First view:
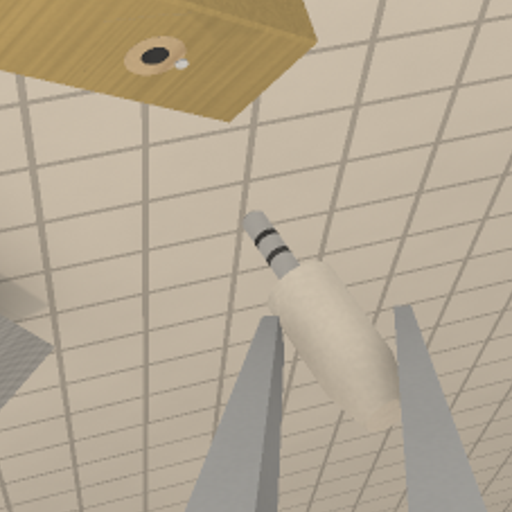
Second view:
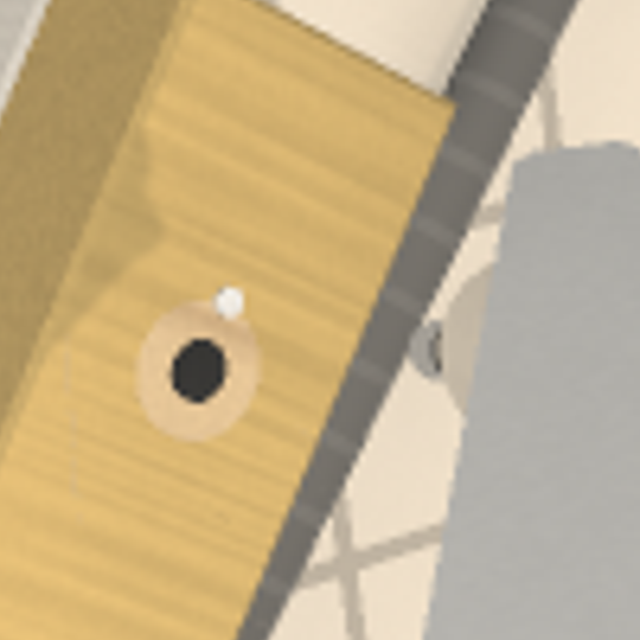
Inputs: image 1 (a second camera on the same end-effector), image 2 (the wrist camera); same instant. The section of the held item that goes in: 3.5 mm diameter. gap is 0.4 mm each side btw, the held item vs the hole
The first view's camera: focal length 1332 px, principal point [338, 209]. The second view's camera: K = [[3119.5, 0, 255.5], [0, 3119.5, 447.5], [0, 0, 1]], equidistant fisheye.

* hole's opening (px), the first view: [155, 55]
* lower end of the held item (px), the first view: [251, 217]
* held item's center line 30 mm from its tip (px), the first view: [362, 376]
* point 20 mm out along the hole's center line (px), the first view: [188, 168]
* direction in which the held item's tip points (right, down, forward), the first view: [-0.50, -0.68, 0.54]
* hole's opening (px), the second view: [198, 370]
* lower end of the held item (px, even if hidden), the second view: [434, 350]
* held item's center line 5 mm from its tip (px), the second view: [466, 350]
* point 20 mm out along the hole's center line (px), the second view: [363, 424]
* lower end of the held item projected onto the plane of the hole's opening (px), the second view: [175, 278]
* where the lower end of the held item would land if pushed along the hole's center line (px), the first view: [197, 45]
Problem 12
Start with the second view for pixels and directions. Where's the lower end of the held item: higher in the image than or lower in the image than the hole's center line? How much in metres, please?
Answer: higher, 0.0053 m
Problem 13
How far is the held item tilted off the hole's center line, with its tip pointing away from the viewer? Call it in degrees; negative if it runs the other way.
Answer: 16
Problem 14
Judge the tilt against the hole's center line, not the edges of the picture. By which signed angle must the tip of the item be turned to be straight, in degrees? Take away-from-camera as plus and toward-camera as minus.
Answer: -16°
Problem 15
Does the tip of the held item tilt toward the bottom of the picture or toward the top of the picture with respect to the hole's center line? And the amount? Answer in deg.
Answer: down, 5°
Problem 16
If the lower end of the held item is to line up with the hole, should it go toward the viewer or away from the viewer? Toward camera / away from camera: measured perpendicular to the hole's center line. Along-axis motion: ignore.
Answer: away
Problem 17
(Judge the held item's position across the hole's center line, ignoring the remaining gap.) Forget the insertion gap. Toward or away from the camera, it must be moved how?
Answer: Away from the camera
